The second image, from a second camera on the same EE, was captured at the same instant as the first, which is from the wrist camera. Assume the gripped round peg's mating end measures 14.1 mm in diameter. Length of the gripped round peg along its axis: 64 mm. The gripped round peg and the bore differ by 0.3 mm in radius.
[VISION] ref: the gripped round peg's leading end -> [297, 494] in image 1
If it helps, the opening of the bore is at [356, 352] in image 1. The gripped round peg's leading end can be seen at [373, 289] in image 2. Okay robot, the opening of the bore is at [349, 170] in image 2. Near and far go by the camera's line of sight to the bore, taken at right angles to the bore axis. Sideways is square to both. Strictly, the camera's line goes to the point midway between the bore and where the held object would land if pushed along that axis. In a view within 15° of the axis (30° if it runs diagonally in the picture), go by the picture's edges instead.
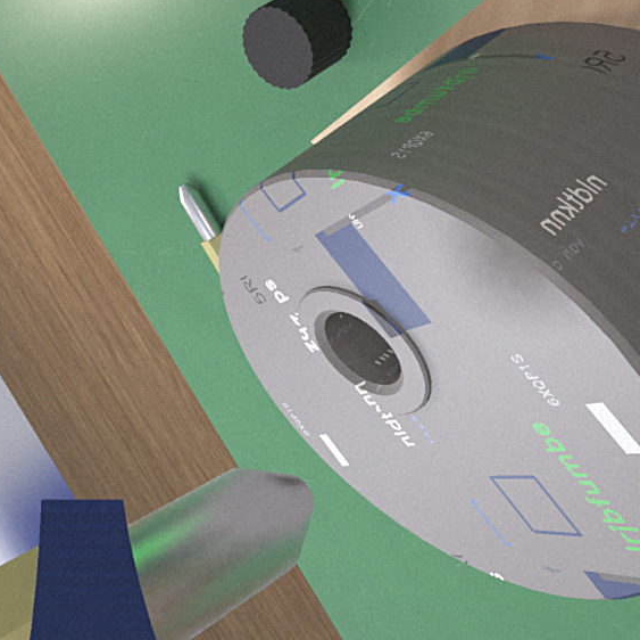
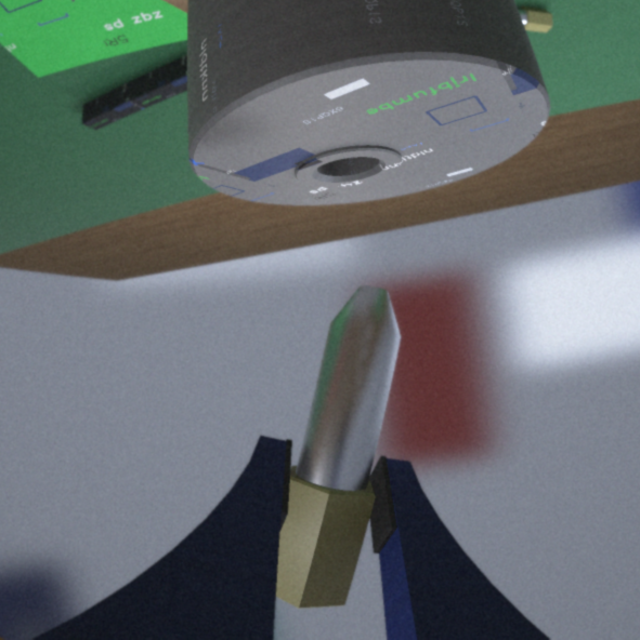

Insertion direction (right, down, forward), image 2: [-0.12, -0.97, 0.22]
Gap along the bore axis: 28.8 mm
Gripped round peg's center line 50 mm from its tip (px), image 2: [318, 530]
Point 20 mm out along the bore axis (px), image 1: [278, 423]
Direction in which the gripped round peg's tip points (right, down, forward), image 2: [0.22, -0.94, 0.28]
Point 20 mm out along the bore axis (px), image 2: [361, 254]

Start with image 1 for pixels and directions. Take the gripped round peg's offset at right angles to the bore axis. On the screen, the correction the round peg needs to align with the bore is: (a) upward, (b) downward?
(a) upward

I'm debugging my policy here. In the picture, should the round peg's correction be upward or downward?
Upward
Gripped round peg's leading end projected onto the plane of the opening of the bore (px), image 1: [417, 377]
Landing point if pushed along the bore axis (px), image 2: [353, 153]

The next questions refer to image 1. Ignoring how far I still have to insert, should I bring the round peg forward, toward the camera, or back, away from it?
I should bring it back.

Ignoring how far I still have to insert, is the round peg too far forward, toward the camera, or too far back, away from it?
It's too far forward.
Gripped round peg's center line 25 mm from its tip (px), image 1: [167, 574]

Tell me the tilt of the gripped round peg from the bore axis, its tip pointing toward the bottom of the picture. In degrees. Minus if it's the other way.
9.3

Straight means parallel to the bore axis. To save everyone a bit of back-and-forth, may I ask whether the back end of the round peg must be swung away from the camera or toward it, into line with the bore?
Away

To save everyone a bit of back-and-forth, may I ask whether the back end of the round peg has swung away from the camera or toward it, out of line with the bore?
Toward

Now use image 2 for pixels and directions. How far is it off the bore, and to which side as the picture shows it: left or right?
1.6 mm to the right

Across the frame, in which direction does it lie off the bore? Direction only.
right
